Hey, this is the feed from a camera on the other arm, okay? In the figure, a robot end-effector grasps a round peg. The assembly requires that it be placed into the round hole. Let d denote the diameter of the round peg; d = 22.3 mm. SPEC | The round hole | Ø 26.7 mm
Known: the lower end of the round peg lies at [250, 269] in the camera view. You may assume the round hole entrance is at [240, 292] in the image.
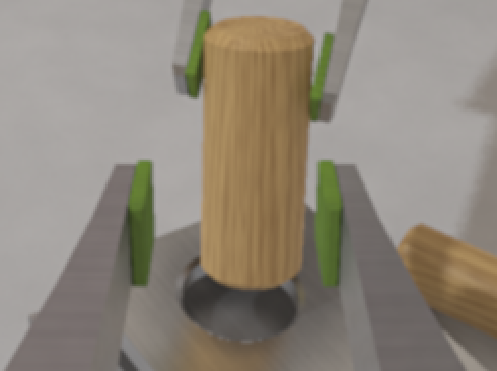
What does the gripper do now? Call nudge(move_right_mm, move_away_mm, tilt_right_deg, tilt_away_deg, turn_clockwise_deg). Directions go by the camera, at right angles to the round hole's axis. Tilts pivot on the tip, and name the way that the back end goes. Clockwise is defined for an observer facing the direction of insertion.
nudge(-1.4, -1.3, 5, -16, 0)
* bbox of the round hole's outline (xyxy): [181, 251, 299, 336]
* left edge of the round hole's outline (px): [181, 284]
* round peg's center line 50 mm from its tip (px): [259, 48]
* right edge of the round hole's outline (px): [299, 300]
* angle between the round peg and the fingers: 42 deg
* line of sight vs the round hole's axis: 45 deg
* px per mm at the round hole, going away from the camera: 3.2
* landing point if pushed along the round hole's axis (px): [247, 289]
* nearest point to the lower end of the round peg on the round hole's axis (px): [243, 272]
